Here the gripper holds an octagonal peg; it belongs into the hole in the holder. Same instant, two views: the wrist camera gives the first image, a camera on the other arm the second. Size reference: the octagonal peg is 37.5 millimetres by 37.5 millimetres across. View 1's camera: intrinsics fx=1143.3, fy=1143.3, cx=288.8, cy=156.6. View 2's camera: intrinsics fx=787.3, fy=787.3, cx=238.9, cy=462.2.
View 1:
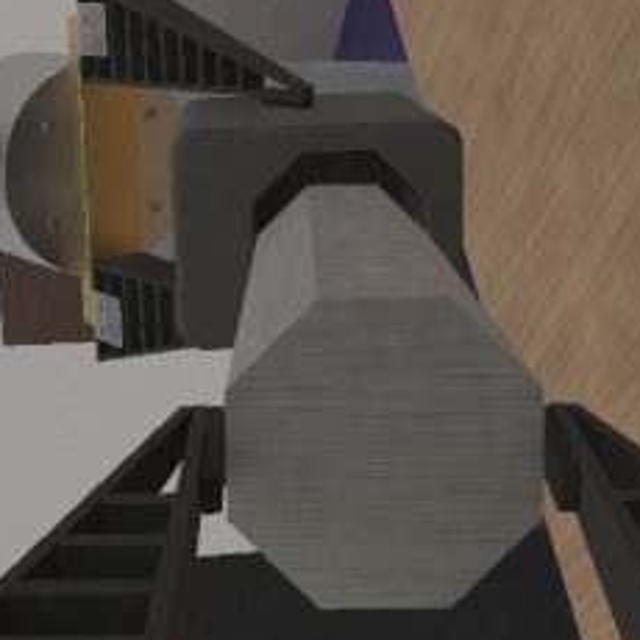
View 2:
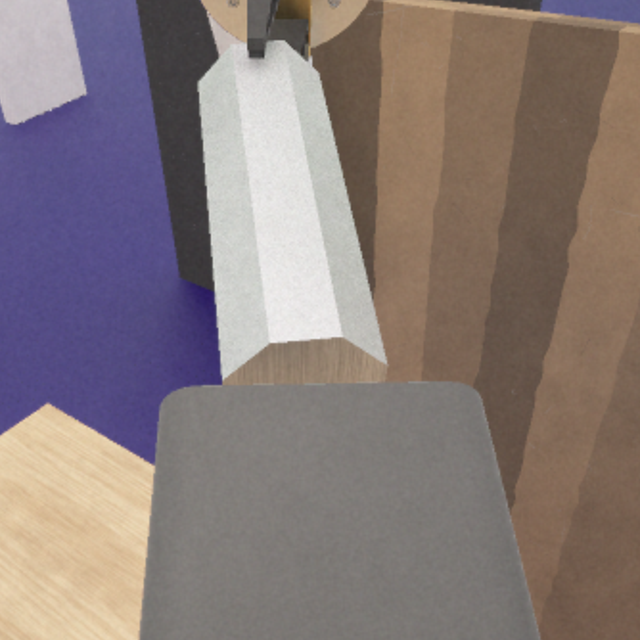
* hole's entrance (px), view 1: (341, 236)
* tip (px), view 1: (342, 269)
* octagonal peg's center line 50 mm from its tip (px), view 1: (354, 320)
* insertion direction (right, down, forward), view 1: [-0.07, -0.16, 0.98]
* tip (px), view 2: (304, 394)
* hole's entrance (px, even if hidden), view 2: (310, 513)
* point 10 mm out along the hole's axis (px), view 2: (308, 475)
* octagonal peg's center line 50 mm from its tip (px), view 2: (281, 249)
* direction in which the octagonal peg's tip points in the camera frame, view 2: [0.07, 0.83, -0.56]
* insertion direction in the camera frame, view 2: [-0.01, 0.79, -0.61]
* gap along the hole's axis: 31.3 mm
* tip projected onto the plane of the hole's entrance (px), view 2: (310, 504)
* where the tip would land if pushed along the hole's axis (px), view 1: (328, 236)
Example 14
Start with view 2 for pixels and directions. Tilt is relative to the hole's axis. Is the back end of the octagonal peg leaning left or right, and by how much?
Left, 4°
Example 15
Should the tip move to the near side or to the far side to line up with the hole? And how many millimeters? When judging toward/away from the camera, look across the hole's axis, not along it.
far side, 3.1 mm
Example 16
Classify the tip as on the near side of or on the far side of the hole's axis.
near side
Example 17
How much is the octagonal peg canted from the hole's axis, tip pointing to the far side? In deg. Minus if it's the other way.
4
